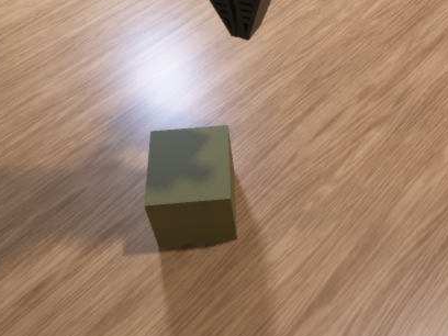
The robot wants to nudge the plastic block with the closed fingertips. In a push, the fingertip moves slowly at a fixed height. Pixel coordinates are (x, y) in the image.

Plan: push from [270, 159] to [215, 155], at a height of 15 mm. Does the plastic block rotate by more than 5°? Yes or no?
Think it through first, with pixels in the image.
In the image, it goes mostly left.
The center of mass is at [193, 185]. Projected to the push's height, it's at [195, 193].
The push's line passes above the center of mass.
Pushing left, above the center of mass, turns it counterclockwise.
Answer: Yes
